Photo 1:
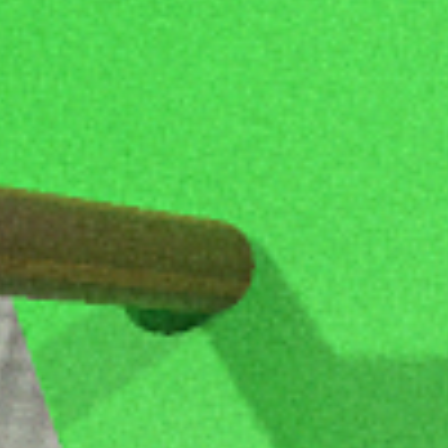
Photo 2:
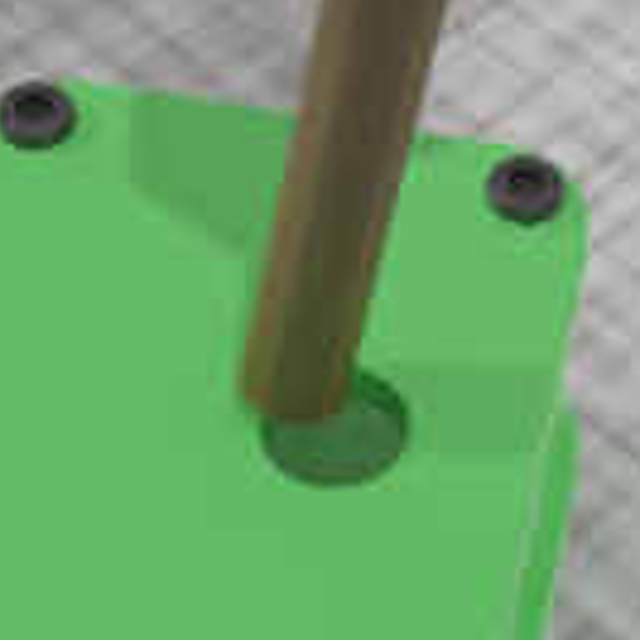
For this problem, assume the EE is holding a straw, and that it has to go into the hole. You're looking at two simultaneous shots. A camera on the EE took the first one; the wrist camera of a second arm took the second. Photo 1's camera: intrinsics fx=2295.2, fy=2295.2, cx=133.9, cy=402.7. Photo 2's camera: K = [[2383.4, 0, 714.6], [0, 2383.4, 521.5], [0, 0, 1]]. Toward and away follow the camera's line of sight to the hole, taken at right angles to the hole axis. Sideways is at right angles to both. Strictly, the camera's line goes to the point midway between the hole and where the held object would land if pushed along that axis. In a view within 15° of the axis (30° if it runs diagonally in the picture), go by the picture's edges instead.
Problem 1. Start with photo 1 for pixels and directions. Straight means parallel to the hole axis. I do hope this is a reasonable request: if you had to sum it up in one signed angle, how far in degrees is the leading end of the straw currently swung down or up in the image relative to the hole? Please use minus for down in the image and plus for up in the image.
+16°
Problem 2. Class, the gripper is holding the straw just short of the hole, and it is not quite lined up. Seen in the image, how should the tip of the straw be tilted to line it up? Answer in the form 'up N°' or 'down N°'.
down 16°
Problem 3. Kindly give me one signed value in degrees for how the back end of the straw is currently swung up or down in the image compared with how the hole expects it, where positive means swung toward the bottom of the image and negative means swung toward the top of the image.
+16°
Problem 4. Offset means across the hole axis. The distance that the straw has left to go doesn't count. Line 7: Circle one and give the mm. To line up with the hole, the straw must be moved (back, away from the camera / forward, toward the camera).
Back, away from the camera, 3 mm
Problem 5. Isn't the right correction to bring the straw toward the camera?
No
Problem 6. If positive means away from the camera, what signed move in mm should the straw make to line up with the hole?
+3 mm
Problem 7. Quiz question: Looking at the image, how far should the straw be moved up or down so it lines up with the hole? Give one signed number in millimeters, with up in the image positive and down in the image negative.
-3 mm
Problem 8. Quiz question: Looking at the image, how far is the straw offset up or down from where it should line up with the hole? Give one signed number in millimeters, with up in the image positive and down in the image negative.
+3 mm
